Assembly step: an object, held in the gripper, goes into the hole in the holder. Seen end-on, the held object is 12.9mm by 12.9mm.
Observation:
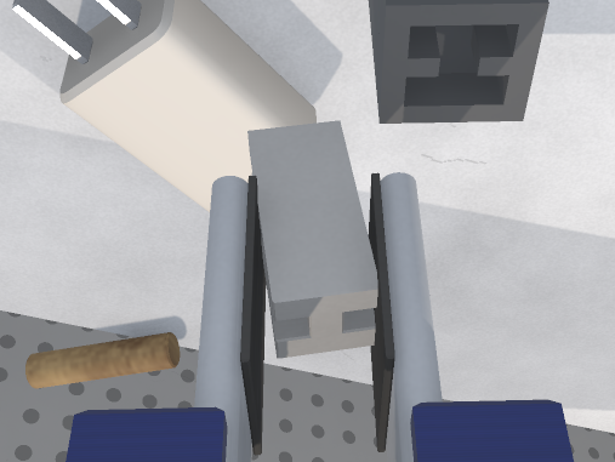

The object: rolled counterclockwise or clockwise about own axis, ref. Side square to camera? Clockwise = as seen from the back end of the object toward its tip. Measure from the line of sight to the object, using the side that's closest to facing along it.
Clockwise
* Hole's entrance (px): (459, 67)
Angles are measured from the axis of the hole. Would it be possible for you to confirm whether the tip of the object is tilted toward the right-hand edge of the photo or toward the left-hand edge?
It is tilted toward the left-hand edge.
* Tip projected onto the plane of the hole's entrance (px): (295, 146)
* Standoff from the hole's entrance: 1.9 mm
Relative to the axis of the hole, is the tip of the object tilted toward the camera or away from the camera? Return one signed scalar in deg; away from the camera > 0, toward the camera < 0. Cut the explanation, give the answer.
-1
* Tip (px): (295, 156)
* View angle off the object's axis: 47 deg
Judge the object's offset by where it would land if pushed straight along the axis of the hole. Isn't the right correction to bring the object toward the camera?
Yes
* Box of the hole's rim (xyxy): [404, 24, 517, 106]
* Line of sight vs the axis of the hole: 42 deg
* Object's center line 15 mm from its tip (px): (310, 237)
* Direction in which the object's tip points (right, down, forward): [-0.16, -0.74, 0.65]
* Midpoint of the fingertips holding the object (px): (315, 230)
